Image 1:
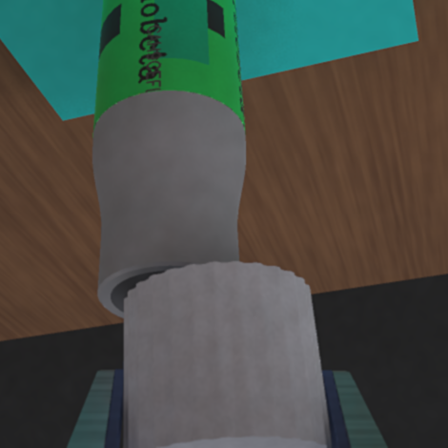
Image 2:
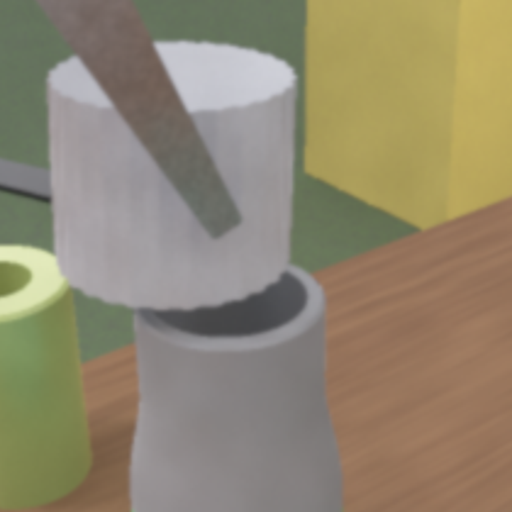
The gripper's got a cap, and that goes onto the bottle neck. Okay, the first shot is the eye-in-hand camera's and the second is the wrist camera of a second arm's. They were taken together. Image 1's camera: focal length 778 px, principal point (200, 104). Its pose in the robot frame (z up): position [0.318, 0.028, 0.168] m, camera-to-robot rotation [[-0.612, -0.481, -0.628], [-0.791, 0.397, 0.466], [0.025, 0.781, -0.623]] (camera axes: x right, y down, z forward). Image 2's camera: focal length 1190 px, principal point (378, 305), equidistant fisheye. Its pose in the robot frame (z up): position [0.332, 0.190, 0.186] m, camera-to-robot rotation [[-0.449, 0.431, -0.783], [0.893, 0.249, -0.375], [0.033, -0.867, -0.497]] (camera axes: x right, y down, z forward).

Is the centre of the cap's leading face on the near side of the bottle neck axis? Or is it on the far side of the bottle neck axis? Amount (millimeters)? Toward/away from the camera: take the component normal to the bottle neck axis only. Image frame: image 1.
5.2 mm to the near side
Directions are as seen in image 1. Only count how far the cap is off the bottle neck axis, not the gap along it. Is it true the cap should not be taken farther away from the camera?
No
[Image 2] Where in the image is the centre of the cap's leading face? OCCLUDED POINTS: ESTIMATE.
(172, 255)
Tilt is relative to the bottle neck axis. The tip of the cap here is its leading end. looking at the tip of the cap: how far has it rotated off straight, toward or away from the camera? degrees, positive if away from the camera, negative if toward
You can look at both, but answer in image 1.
-3°
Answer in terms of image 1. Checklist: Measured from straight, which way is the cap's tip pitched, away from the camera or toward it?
The tip is pitched 3° toward the camera.
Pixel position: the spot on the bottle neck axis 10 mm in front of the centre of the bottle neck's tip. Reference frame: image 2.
(226, 230)
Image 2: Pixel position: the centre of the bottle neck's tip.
(229, 296)
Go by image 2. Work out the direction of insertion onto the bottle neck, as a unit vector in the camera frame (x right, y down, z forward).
[-0.03, 0.87, 0.50]
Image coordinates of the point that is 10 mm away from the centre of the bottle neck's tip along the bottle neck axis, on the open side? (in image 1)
(169, 351)
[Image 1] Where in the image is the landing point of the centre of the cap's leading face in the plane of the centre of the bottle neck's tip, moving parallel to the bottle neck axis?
(216, 283)
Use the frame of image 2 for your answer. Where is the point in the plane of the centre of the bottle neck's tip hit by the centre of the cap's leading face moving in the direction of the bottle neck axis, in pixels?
(173, 276)
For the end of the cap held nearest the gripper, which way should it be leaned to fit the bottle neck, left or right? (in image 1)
left
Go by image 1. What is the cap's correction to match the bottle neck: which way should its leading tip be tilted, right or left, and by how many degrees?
Right, 2 degrees
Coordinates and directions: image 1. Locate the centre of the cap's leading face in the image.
(217, 300)
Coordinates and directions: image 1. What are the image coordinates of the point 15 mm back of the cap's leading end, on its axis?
(223, 389)
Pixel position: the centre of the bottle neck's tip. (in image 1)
(169, 297)
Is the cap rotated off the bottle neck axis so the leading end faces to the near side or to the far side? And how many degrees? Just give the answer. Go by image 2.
2° to the near side
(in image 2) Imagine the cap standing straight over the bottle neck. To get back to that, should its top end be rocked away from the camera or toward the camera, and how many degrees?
Toward the camera, 2 degrees.
